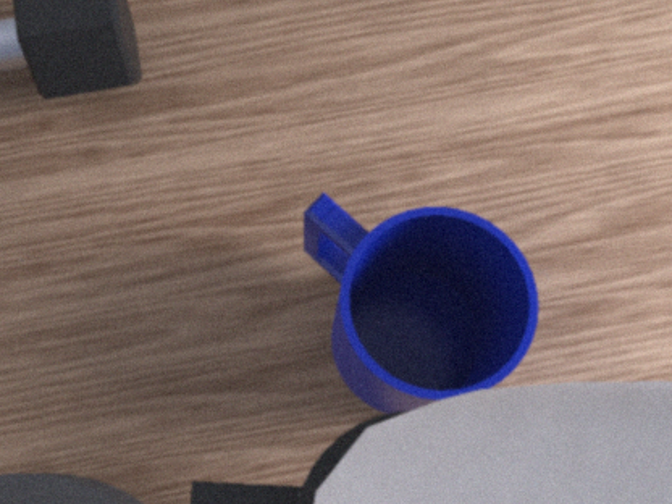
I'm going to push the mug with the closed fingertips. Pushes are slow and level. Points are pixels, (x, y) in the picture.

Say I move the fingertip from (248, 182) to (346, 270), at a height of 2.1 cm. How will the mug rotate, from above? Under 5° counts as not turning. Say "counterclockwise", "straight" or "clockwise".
straight
